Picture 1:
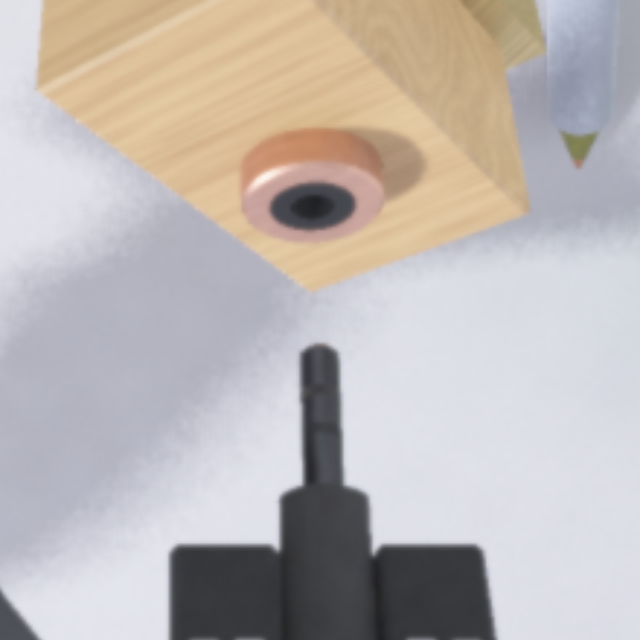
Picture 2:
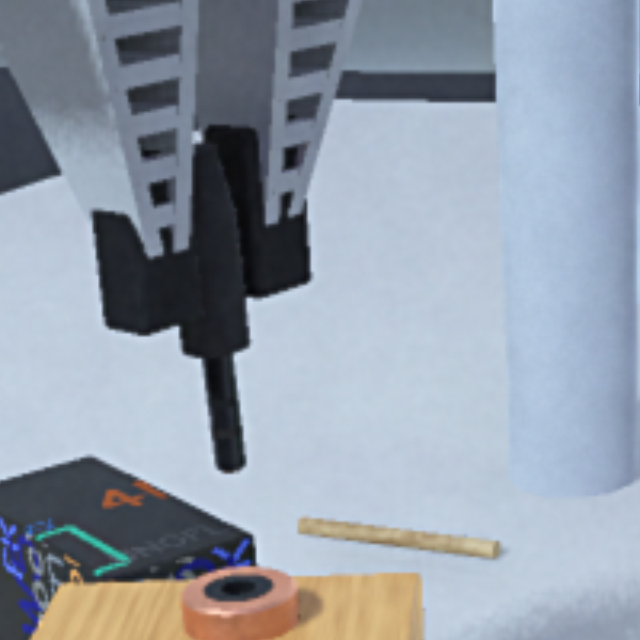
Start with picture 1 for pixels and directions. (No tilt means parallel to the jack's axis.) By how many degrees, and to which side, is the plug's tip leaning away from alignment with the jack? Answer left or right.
1.9 degrees, right
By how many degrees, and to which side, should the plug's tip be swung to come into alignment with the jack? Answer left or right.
1.9 degrees, left
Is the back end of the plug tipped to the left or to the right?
left
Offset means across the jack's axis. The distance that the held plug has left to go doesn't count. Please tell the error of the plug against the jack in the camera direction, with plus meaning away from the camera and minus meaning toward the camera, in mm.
+1.0 mm
